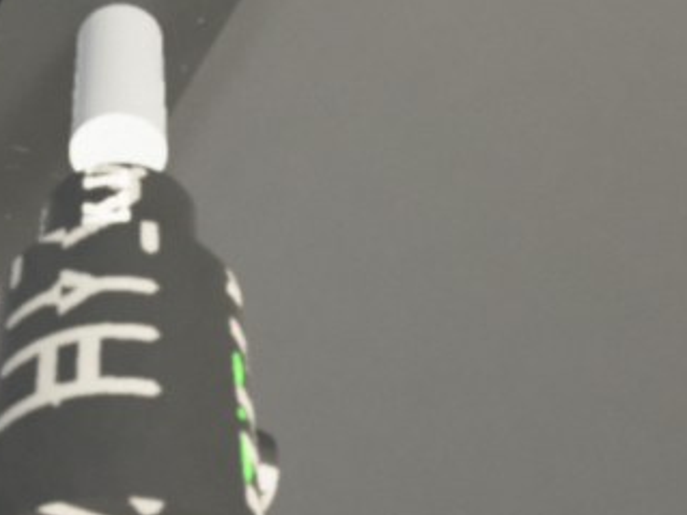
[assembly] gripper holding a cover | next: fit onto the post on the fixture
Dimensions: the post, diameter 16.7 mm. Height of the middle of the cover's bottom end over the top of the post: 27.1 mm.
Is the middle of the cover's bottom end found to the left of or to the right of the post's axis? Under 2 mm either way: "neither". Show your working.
Leading end at (120, 221), post at (118, 153)
Gap along the axis ≈ 27.1 mm
Pushed straight on, it lands at (121, 115)
Its miss has a component of 2.3 px right
Scale that way ≈ 5.77 px/mm
Offset = 2.3 / 5.77 = 0.4 mm
So: neither
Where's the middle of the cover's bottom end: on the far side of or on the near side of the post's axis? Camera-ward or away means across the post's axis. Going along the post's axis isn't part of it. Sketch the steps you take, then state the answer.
Leading end at (120, 221), post at (118, 153)
Gap along the axis ≈ 27.1 mm
Pushed straight on, it lands at (121, 115)
Its miss has a component of 37.1 px to the near side
Scale that way ≈ 4.63 px/mm
Offset = 37.1 / 4.63 = 8.0 mm
So: near side
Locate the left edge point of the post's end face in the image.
(70, 152)
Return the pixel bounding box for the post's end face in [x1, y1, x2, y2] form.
[70, 114, 165, 190]
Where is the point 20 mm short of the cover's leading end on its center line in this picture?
(118, 318)
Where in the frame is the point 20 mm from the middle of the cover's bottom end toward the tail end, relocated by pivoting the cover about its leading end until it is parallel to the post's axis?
(119, 318)
